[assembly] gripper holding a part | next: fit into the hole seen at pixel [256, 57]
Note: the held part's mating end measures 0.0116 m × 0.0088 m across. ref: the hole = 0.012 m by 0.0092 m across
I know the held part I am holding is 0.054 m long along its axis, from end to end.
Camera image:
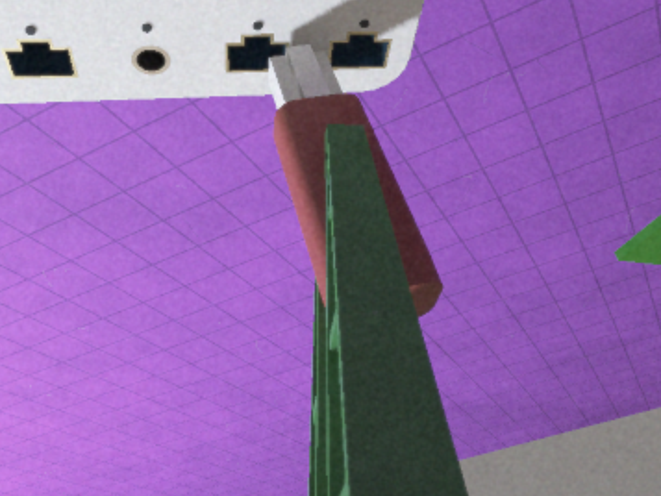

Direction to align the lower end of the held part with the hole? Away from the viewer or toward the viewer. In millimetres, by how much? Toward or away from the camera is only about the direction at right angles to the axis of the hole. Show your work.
Leading end at (295, 65), hole at (256, 57)
Gap along the axis ≈ 2.5 mm
Pushed straight in, it lands at (294, 57)
Its miss has a component of 4.4 px away from the viewer
Scale that way ≈ 3.6 px/mm
Offset = 4.4 / 3.6 = 1.2 mm
Answer: toward, 1.2 mm
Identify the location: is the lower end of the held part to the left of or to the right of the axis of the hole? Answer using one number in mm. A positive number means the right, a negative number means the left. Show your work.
Leading end at (295, 65), hole at (256, 57)
Gap along the axis ≈ 2.5 mm
Pushed straight in, it lands at (294, 57)
Its miss has a component of 37.4 px to the right
Scale that way ≈ 4.78 px/mm
Offset = 37.4 / 4.78 = 7.8 mm
Answer: 7.8
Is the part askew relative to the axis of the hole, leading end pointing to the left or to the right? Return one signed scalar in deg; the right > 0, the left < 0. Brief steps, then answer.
Leading end at (295, 65)
20 mm back along its center line: (323, 137)
If it were straight, that would be at (307, 137)
The difference has a component of 15.4 px to the right
At about 5.43 px/mm, that's 15.4 / 5.43 = 2.8 mm
Its back end leans asin(2.8 / 20) = 8° that way, so its leading end points to the left
Answer: -8
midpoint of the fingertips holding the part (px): (339, 160)
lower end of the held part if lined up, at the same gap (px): (257, 65)
